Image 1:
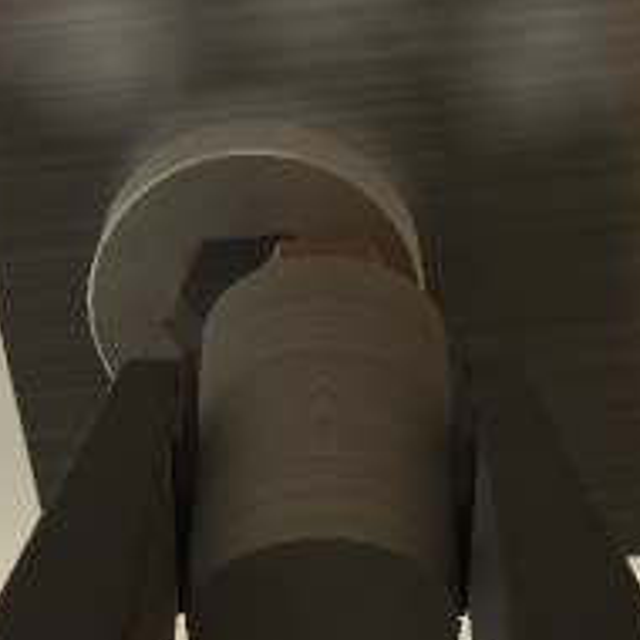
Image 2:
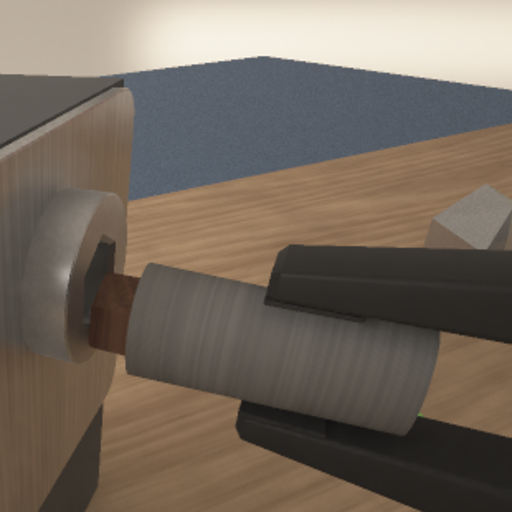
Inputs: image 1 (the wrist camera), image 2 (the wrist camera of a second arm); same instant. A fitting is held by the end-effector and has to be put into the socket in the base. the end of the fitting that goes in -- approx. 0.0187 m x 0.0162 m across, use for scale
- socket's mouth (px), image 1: x=256, y=312
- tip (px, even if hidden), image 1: x=324, y=308
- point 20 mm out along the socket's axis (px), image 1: x=249, y=401
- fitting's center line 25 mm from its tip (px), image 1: x=324, y=422
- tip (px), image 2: x=102, y=311
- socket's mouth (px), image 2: x=99, y=281
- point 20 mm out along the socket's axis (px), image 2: x=197, y=300
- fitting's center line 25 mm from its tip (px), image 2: x=222, y=337
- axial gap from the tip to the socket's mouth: 0.8 mm
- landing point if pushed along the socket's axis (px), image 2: x=98, y=310
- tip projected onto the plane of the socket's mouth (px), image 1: x=324, y=304
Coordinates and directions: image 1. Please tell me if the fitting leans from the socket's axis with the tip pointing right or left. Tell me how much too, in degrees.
0°
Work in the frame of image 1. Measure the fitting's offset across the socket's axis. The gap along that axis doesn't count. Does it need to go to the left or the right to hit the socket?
left
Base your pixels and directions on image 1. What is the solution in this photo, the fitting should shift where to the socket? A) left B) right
A
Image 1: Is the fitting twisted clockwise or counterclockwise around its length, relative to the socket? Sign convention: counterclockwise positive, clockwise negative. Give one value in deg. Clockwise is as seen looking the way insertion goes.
-6
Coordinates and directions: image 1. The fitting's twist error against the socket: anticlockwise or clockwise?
The twist error is clockwise.
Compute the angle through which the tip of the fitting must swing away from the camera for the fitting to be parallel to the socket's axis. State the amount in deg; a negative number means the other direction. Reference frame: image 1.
0
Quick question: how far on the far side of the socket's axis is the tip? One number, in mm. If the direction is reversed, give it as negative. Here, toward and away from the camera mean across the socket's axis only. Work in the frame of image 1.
-1.3
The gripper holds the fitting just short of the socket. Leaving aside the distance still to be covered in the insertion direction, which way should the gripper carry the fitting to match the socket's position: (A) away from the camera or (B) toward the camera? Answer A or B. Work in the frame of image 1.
A
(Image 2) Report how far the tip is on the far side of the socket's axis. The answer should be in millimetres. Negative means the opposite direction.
3.9
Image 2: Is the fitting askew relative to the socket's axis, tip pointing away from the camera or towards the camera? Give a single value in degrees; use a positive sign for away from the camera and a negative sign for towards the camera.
0
